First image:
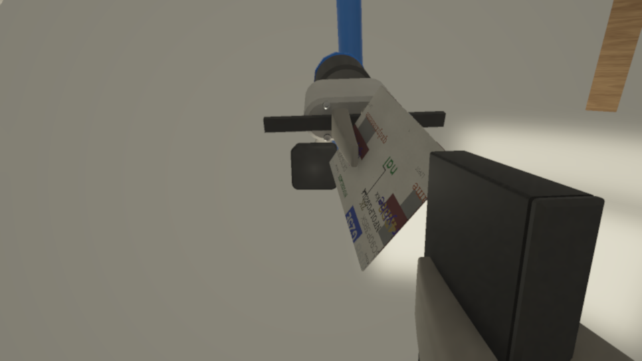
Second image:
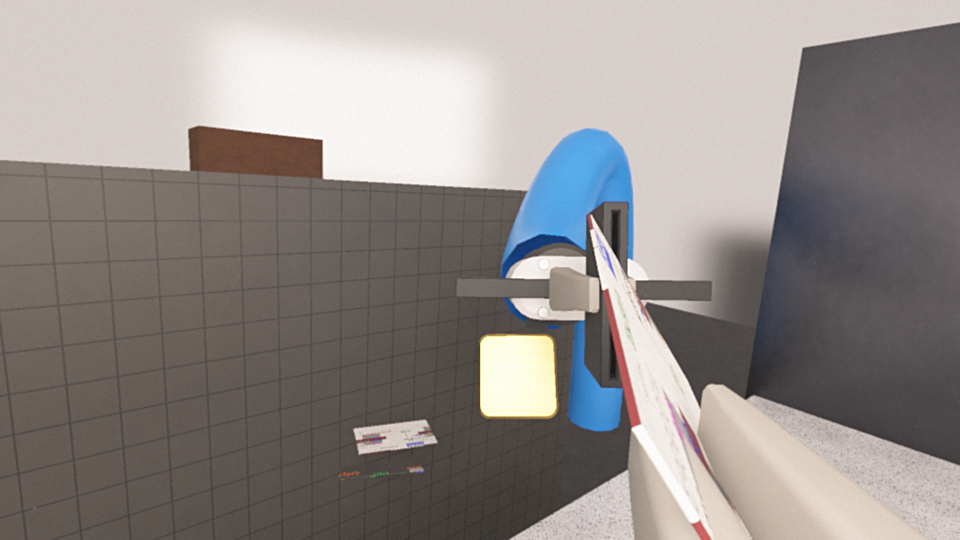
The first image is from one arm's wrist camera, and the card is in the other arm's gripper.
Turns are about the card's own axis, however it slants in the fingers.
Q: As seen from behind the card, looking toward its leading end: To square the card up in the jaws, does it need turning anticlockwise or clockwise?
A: clockwise
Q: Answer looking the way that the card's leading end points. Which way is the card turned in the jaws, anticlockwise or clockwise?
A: anticlockwise
